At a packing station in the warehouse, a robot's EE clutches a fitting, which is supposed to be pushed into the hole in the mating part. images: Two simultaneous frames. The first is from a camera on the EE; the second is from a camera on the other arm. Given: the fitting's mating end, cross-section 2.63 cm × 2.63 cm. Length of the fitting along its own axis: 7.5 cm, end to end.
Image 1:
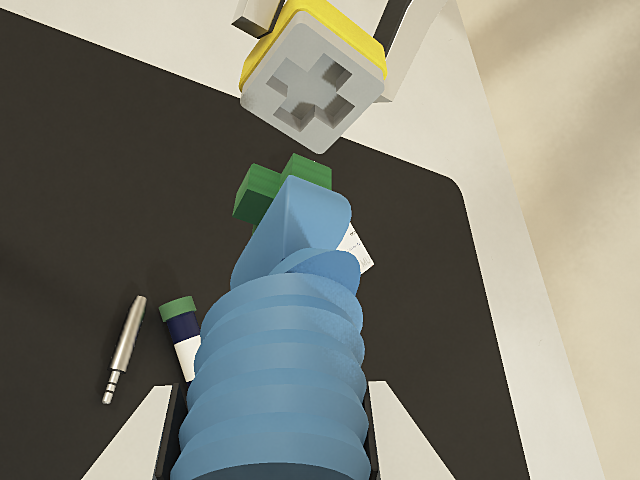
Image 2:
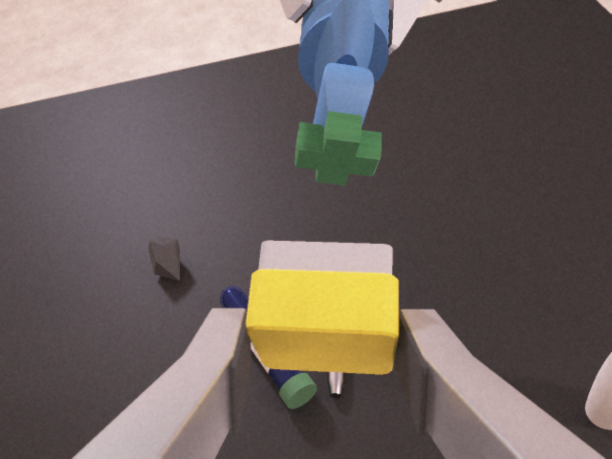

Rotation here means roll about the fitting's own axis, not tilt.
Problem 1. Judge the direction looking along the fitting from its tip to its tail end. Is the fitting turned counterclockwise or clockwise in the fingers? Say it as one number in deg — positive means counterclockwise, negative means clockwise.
26
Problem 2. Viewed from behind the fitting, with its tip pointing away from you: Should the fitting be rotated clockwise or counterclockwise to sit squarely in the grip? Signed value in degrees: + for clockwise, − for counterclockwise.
-26
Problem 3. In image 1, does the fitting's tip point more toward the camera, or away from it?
Away
